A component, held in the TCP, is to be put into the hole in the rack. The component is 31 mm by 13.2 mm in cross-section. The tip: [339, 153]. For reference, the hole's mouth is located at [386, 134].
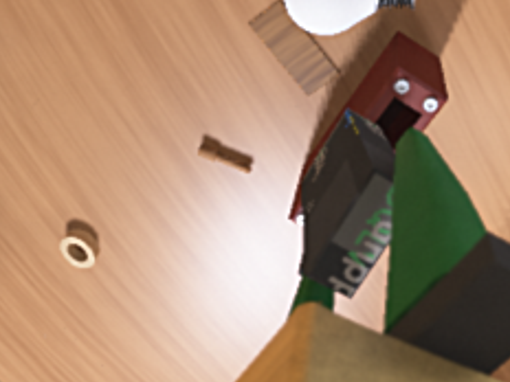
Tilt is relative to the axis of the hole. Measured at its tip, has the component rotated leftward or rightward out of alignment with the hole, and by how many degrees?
Leftward, 8°
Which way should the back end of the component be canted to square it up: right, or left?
It should be canted left.
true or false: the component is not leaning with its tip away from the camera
false
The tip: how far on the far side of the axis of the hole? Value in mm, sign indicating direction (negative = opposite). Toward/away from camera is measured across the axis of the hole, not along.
-8.2
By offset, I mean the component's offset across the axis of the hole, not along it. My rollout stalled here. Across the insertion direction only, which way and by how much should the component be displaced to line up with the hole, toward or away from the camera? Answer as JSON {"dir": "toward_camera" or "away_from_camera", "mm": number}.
{"dir": "away_from_camera", "mm": 8.2}
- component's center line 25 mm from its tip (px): [345, 174]
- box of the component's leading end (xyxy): [304, 110, 375, 195]
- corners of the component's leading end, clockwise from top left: [347, 110], [375, 127], [331, 195], [304, 179]
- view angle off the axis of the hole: 27°
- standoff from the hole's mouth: 34.6 mm
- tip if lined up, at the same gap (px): [385, 178]
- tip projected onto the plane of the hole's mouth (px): [347, 112]
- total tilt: 17°
